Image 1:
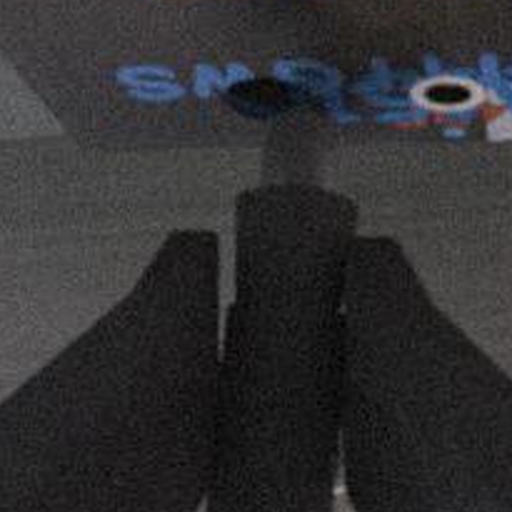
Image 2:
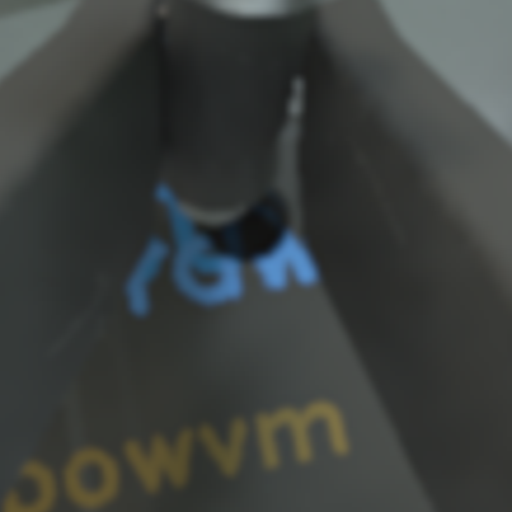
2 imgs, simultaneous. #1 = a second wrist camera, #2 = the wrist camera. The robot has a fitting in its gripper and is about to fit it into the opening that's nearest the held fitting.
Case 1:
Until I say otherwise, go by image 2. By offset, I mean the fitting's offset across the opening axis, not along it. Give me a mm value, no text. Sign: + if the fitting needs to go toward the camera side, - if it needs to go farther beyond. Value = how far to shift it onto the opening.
2.2
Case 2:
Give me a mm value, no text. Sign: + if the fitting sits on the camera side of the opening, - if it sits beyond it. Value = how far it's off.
-2.2
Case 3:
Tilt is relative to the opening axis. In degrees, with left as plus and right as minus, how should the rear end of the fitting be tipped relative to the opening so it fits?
+2°
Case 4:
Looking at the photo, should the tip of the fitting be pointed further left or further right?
It should be pointed further right.
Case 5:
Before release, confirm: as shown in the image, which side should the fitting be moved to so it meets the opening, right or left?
Right
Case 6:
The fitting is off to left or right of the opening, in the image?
Left
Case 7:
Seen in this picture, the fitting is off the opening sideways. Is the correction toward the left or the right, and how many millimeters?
Toward the right, 3.6 mm
